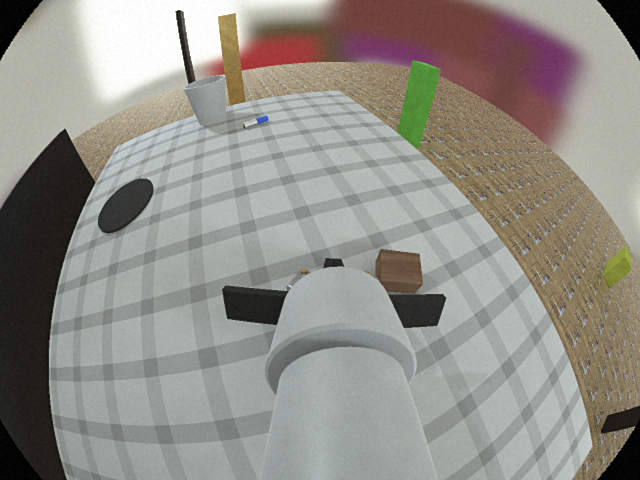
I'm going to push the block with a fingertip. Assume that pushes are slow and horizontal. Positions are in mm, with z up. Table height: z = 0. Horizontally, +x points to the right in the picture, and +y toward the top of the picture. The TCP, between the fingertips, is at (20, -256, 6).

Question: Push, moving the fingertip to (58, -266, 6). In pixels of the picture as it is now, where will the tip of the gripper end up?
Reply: (382, 277)

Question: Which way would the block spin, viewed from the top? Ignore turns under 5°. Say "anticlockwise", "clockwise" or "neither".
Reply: anticlockwise

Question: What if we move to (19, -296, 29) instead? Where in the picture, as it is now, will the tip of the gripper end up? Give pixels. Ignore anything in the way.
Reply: (335, 304)
